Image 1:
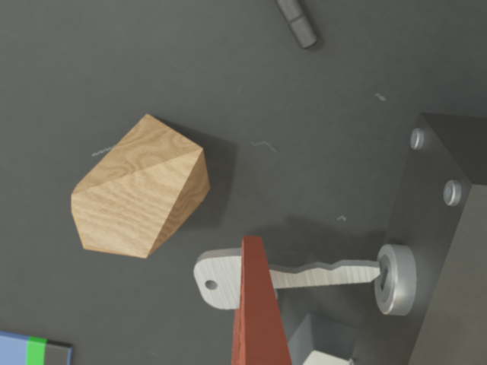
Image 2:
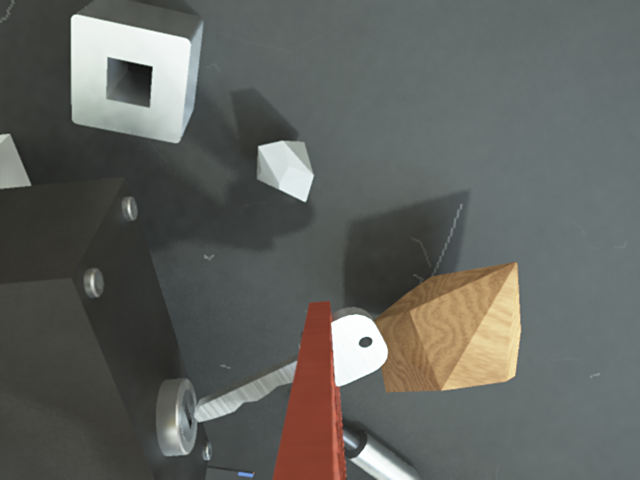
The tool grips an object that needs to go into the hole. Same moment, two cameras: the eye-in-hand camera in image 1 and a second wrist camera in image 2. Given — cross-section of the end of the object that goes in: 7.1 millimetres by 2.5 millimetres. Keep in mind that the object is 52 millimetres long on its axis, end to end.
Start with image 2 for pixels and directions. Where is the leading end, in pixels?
(196, 416)

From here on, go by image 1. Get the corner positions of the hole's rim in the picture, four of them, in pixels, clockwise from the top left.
(386, 264), (388, 271), (382, 292), (380, 285)

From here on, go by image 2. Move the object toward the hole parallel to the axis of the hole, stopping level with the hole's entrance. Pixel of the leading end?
(191, 416)

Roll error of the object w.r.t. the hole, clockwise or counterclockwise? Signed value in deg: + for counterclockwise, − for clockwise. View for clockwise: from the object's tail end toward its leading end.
-2

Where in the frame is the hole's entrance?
(188, 415)

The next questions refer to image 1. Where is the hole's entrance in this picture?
(384, 278)

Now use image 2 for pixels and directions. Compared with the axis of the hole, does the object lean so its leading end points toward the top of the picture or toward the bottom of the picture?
down

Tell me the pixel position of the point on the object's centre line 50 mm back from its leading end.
(370, 334)

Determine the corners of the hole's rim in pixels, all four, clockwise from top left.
(185, 401), (192, 420), (190, 429), (183, 410)

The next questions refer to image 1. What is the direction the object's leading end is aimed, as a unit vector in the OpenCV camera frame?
[0.96, -0.12, -0.26]

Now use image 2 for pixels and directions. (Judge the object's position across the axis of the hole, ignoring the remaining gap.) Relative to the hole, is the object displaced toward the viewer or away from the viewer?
Away from the viewer

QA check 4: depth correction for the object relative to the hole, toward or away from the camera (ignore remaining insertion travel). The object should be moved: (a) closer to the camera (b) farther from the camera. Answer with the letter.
a

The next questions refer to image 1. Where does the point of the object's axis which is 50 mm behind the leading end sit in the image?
(206, 281)

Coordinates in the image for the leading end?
(379, 268)

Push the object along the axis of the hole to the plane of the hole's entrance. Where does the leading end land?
(384, 268)

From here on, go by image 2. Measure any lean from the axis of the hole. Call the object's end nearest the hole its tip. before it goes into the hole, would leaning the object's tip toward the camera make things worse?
no

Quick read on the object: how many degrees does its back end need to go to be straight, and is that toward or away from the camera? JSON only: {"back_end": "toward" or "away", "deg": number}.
{"back_end": "away", "deg": 9}

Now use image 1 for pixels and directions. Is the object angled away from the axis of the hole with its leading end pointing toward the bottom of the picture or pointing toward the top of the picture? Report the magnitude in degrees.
up, 9 degrees

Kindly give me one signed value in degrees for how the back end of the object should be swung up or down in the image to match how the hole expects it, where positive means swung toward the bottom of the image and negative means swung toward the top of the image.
-9°
